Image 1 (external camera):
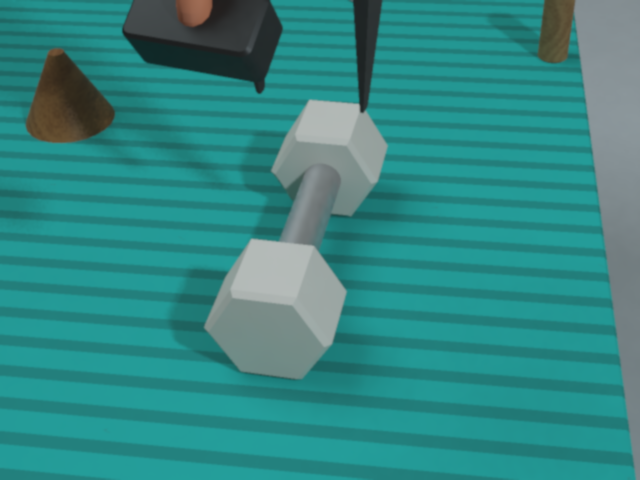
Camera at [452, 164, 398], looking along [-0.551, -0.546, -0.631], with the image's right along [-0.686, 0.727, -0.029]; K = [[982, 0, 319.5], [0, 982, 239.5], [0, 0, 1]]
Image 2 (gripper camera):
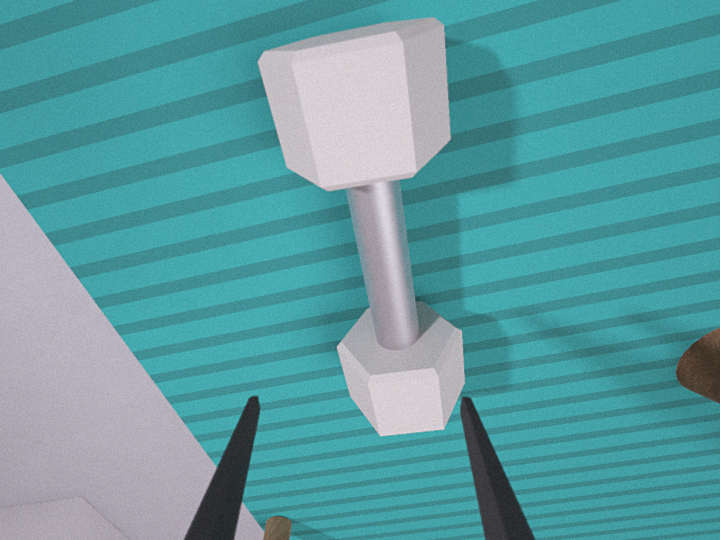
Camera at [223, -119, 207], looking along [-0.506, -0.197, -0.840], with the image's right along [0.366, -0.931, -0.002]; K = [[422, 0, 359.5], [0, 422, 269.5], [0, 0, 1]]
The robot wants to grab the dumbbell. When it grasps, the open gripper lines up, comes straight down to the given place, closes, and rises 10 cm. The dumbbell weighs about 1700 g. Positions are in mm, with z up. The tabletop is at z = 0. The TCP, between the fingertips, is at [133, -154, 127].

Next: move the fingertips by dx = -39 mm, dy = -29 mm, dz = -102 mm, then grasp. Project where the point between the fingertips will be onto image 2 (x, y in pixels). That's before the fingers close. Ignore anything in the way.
[384, 308]

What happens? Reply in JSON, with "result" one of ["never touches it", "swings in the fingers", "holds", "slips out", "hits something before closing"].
{"result": "swings in the fingers"}

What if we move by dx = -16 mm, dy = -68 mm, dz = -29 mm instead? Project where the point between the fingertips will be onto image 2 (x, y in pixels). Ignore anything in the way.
[506, 410]

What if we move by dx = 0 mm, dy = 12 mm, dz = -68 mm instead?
[334, 262]

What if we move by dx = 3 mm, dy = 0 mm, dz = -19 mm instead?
[363, 349]

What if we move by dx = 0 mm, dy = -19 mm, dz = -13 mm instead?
[414, 384]
